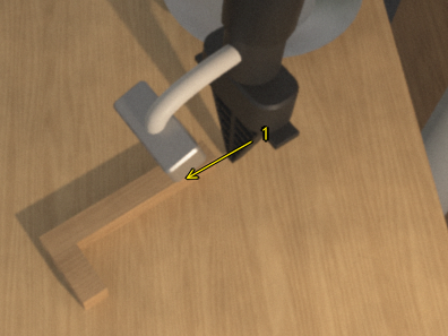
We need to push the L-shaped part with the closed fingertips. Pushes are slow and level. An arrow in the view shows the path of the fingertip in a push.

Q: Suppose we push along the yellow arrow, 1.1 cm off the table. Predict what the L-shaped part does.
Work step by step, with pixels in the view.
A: The push goes from (251, 141) to (187, 178).
In the view, it goes mostly left.
The center of mass is at (120, 217).
The push's line passes through the center of mass.
Pushing left, through the center of mass, slides it with almost no turn.
Answer: It slides along with almost no turn.
